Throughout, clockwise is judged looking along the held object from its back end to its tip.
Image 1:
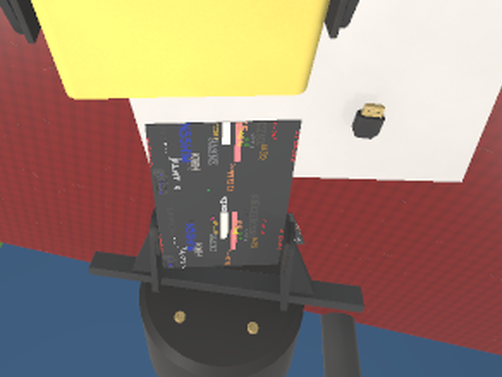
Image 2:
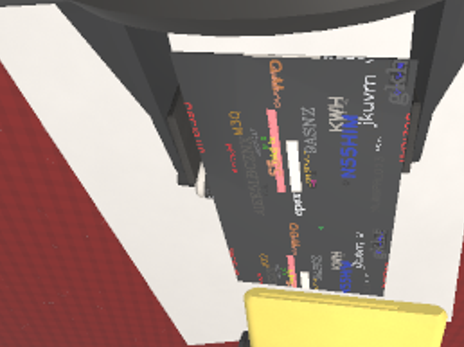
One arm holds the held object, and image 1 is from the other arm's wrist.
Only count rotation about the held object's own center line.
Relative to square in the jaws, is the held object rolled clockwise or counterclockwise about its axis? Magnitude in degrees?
Clockwise, 10 deg

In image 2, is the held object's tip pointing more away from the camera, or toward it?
Away

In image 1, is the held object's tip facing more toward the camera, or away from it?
Toward
